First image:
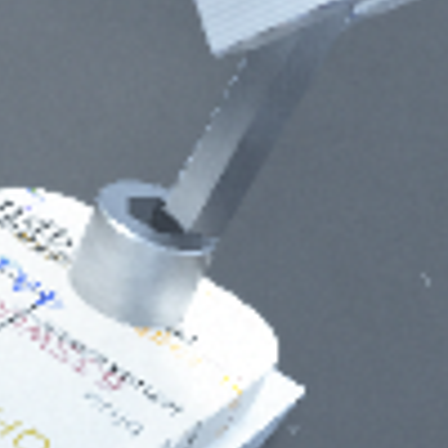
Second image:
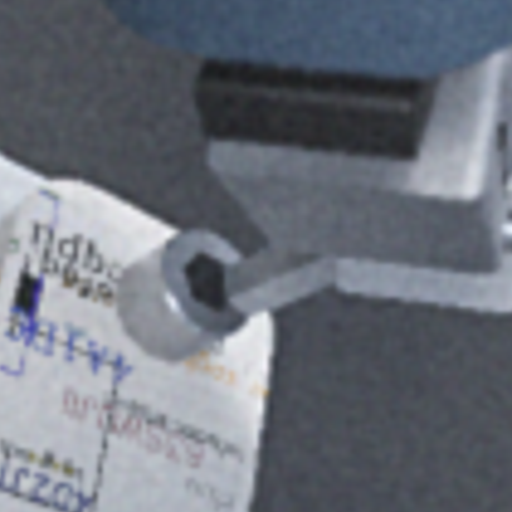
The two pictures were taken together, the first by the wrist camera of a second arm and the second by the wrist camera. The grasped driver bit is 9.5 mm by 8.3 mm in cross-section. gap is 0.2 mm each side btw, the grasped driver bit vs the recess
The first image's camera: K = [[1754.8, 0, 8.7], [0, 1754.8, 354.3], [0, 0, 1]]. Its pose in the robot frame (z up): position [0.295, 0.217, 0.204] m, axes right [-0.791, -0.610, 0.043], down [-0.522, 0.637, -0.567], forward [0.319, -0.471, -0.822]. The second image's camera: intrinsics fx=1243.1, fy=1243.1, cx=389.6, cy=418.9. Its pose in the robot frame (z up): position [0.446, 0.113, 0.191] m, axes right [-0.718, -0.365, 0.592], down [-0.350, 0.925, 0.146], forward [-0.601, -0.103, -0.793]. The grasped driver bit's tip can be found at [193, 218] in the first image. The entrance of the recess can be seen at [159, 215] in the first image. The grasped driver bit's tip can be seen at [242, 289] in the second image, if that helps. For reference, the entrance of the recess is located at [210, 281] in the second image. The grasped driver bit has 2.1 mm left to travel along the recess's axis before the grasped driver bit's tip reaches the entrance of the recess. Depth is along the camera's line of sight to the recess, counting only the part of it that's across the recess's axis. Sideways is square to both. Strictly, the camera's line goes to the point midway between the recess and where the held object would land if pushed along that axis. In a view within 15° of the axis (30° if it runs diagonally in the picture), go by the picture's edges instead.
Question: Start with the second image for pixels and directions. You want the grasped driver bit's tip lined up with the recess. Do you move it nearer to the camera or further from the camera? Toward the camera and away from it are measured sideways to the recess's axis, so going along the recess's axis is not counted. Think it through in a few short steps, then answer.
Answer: The second image: tip at [242, 289], recess at [210, 281]
The first image: tip at [193, 218], recess at [159, 215]
Let g be the gap along the axis, d the offset away from the second image's camera, and s the offset downward in the second image
s ≈ 3.3 mm
In the second image it looks 3.5 mm out along the axis: 0.69 g + 0.73 d - 0.01 s = 3.5
In the first image it looks 4.1 mm across the axis (right is positive): 0.87 d + 0.49 s = 4.1
Solving: g = 2.1 mm, d = 2.9 mm
=> nearer
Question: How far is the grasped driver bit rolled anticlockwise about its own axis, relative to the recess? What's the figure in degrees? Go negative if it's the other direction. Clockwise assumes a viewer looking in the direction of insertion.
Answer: -11
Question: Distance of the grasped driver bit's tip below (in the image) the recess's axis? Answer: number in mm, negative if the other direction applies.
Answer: 3.3
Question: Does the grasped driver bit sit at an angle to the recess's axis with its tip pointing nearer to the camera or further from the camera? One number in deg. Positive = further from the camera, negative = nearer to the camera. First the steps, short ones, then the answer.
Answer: Tip at [242, 289]
10 mm back along its center line: [290, 268]
If it were straight, that would be at [285, 265]
The difference has a component of 3.1 px further from the camera
At about 4.76 px/mm, that's 3.1 / 4.76 = 0.7 mm
Its rear end leans asin(0.7 / 10) = 4° that way, so its tip points nearer to the camera
=> -4
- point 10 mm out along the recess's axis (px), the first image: [187, 150]
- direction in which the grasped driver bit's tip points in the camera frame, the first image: [-0.38, 0.73, 0.56]
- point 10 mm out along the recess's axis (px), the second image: [252, 257]
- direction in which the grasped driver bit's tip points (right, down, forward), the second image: [-0.76, 0.24, 0.61]
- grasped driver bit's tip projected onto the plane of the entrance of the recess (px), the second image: [233, 294]
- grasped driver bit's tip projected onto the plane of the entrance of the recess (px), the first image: [187, 232]
